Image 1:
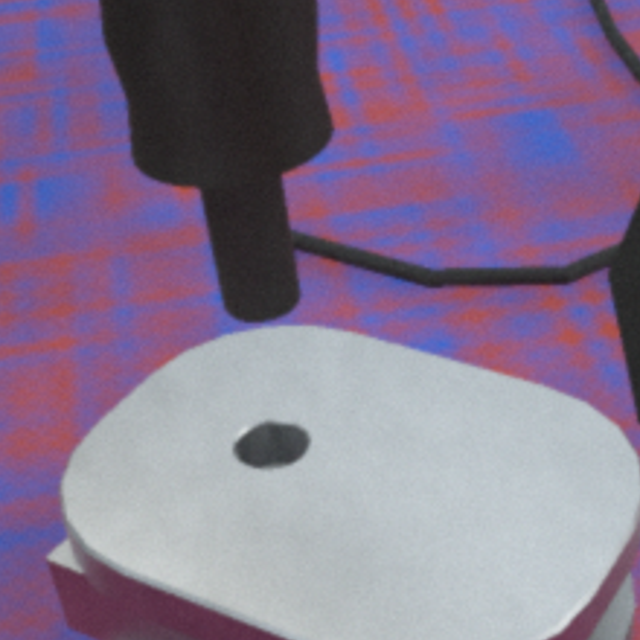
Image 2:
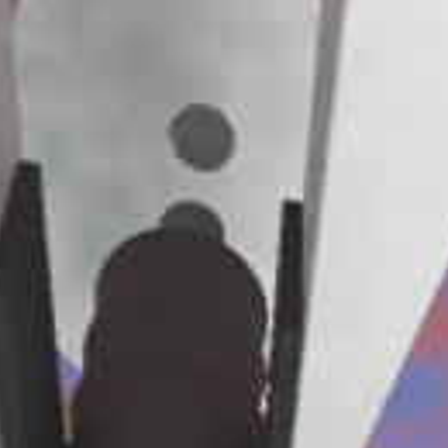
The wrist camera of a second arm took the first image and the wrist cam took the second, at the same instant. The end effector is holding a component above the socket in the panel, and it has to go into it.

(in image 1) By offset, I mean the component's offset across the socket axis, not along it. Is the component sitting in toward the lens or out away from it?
in

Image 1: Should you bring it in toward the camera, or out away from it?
Out away from it

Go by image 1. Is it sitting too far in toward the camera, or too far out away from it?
Too far in toward the camera

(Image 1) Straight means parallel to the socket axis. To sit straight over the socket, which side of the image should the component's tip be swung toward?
Left

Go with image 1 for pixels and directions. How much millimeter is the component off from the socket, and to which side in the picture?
1.0 mm to the right

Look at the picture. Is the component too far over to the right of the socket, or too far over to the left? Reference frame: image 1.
right

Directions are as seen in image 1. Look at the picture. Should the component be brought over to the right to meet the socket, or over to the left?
left
